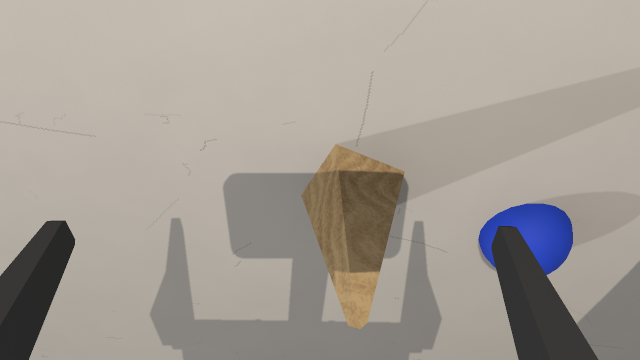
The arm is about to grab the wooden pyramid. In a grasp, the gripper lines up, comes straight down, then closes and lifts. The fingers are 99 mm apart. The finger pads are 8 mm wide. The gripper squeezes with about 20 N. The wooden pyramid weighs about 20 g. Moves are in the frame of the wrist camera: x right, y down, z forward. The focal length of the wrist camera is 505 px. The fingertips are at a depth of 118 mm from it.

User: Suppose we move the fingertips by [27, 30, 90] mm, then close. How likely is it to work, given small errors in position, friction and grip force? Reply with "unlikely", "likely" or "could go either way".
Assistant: unlikely

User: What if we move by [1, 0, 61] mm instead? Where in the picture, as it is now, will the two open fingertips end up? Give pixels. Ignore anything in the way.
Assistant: [156, 213] and [436, 216]

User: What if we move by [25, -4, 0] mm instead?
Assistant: [177, 214] and [603, 219]

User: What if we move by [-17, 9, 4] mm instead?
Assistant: [10, 266] and [420, 272]

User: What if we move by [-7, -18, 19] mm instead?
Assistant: [78, 158] and [444, 162]
